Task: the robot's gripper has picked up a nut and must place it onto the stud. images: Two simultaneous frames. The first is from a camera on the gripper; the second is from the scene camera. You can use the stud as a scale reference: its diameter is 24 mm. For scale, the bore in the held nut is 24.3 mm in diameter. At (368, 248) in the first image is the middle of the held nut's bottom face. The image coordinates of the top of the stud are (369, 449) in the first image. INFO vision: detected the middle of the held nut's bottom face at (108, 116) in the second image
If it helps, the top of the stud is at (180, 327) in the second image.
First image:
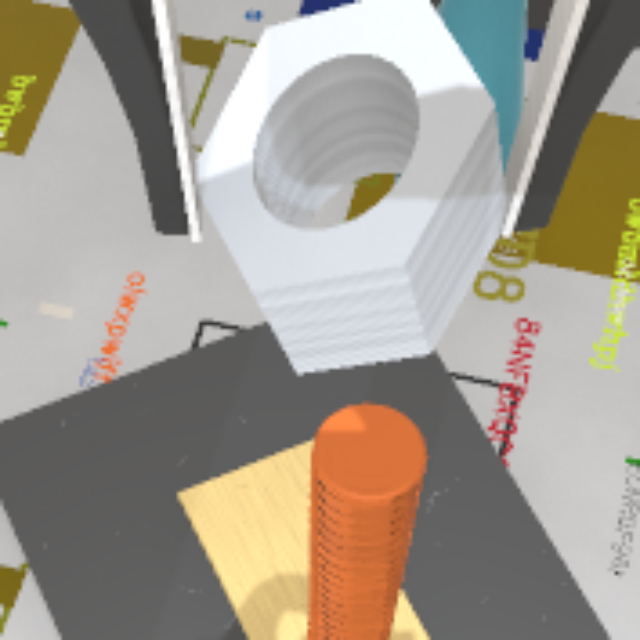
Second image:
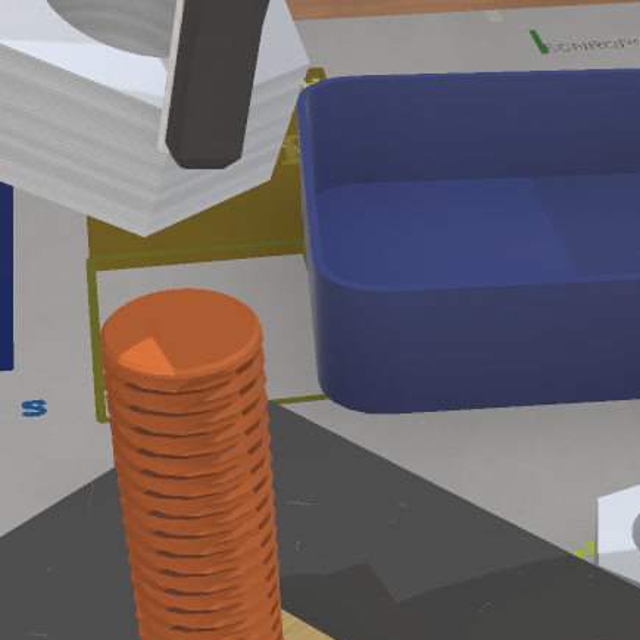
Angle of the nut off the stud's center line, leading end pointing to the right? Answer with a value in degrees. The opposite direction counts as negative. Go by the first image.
17
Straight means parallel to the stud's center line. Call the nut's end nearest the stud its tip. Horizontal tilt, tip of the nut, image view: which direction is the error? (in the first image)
Right
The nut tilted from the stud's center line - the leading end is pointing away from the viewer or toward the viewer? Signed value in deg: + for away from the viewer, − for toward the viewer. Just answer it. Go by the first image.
14
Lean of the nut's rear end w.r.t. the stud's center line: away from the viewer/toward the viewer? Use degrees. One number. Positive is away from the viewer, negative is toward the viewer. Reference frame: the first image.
-14
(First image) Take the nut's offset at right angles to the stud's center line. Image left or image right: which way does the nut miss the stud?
Image left
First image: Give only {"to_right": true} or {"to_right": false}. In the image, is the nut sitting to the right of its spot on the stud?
{"to_right": false}
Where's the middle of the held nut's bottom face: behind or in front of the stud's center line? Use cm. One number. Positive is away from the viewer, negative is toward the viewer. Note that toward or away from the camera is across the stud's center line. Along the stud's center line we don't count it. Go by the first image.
0.7
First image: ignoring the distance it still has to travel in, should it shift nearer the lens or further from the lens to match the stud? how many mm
nearer the lens, 7 mm
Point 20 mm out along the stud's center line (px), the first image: (378, 369)
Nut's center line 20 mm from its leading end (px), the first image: (333, 144)
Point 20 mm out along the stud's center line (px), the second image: (167, 207)
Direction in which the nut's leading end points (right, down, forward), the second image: [-0.38, 0.62, 0.69]
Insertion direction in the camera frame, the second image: [-0.05, 0.80, 0.60]
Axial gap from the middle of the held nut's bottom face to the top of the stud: 3.7 cm
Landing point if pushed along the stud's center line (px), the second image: (136, 349)
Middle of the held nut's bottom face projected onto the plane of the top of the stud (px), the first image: (354, 418)
